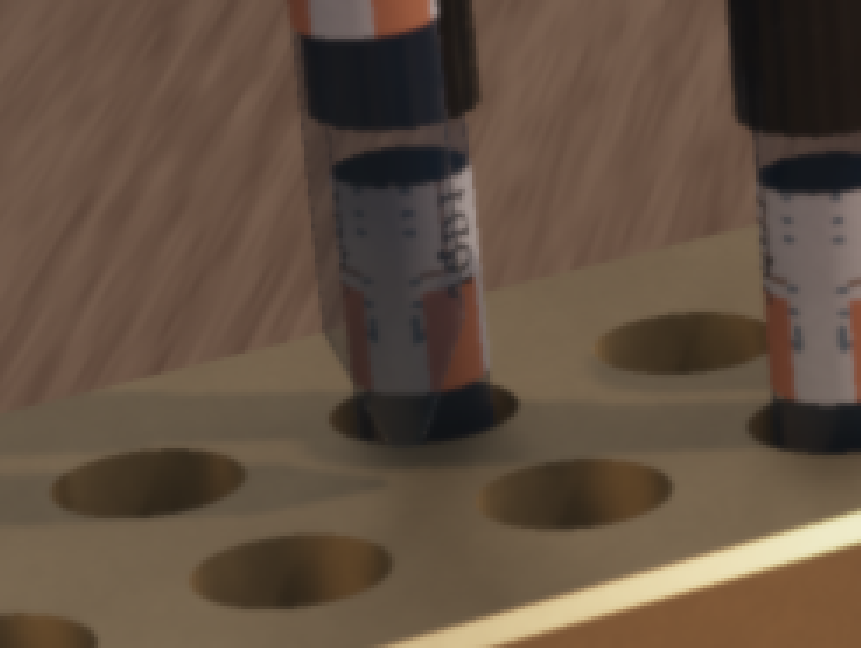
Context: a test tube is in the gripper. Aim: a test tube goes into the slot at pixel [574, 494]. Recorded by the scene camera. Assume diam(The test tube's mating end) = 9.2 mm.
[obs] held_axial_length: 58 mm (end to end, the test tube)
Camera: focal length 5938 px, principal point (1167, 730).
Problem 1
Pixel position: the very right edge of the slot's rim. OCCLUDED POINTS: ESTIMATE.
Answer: (673, 485)
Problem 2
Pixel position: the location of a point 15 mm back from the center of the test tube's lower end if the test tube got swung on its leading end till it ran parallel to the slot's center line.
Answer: (384, 223)
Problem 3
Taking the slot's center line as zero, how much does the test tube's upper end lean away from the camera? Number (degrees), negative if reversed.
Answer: 0
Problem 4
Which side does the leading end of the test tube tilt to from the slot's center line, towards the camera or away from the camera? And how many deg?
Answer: 0°
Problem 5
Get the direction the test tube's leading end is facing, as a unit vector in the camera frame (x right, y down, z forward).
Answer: [0.04, 0.92, 0.40]
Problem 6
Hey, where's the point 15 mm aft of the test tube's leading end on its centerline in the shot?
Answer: (384, 223)
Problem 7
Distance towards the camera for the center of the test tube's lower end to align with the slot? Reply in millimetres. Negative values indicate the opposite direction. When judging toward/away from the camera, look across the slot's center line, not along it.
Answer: 5
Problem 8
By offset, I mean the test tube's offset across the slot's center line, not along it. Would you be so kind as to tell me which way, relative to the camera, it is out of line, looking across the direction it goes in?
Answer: Away from the camera
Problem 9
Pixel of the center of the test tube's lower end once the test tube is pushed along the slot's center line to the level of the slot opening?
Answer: (409, 482)
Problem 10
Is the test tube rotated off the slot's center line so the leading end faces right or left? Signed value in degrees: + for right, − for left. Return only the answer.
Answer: 0
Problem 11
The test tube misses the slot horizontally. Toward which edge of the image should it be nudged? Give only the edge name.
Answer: right
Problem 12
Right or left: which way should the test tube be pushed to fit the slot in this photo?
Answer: It should be pushed to the right.
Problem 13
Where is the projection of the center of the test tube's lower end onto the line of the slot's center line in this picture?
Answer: (571, 453)
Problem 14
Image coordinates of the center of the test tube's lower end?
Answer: (405, 442)
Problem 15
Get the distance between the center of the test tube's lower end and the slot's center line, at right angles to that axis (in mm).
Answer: 12
